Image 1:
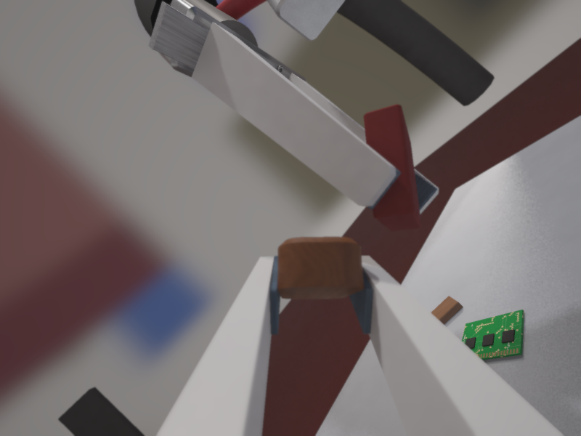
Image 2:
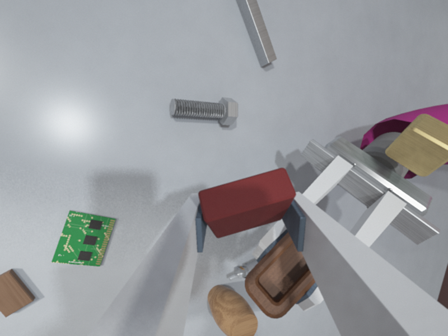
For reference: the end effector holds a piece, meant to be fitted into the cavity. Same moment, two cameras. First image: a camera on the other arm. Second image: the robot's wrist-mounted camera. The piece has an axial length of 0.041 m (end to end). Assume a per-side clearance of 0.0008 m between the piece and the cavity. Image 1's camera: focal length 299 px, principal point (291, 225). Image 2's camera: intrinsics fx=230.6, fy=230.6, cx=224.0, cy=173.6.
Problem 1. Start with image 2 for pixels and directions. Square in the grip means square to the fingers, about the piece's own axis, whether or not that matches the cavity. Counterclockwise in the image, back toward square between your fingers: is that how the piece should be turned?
No

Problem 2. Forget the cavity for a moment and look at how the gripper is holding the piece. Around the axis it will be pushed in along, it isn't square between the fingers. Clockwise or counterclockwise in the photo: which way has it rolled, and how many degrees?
counterclockwise, 15 degrees

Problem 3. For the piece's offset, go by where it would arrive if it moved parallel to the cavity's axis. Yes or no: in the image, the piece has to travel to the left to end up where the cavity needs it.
No

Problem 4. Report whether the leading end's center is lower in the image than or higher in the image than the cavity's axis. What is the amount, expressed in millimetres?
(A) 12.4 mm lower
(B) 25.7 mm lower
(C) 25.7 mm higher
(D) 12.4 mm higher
C

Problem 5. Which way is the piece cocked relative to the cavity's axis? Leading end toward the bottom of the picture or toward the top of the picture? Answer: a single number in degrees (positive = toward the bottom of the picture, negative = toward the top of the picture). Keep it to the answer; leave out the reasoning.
3

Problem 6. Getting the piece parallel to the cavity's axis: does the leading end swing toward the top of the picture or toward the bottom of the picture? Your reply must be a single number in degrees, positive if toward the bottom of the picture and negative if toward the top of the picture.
-3

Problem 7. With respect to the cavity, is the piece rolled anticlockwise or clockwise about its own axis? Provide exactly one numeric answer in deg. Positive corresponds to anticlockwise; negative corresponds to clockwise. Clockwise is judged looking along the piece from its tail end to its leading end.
-27

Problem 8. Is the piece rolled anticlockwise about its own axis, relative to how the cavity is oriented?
No
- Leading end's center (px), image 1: (400, 223)
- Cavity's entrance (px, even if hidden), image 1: (315, 252)
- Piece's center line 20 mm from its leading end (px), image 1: (394, 176)
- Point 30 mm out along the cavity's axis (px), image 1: (313, 182)
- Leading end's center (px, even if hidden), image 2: (245, 217)
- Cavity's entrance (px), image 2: (291, 266)
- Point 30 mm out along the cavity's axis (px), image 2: (295, 266)
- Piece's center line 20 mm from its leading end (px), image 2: (246, 207)
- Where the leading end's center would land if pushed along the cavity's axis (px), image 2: (248, 221)
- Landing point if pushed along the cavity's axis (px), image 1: (403, 251)
